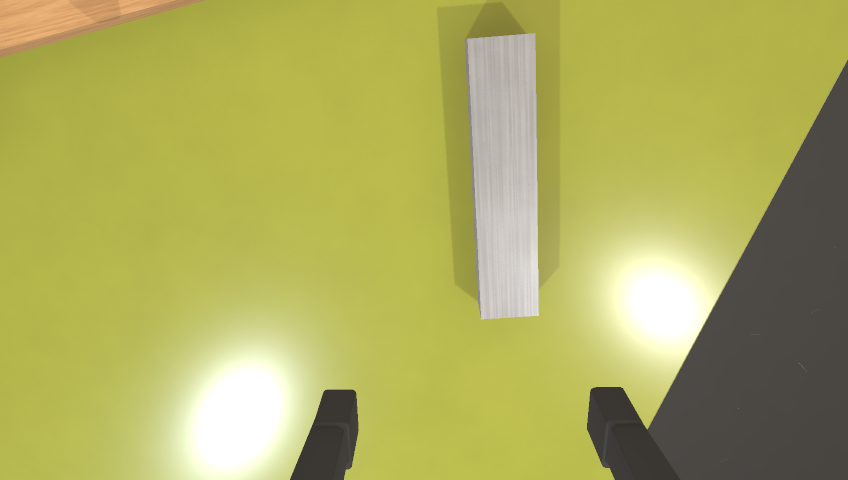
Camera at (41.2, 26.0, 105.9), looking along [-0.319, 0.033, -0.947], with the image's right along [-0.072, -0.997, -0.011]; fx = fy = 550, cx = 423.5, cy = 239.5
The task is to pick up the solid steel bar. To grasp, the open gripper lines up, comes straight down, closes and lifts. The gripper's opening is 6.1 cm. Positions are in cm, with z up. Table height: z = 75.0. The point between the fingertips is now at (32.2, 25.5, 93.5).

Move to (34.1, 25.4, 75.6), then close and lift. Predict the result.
A finger hits the solid steel bar on the way in.

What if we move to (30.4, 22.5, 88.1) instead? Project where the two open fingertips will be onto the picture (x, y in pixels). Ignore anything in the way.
(463, 356) and (630, 355)

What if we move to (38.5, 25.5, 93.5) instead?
(327, 179) and (594, 175)

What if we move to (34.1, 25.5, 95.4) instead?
(337, 391) and (613, 388)
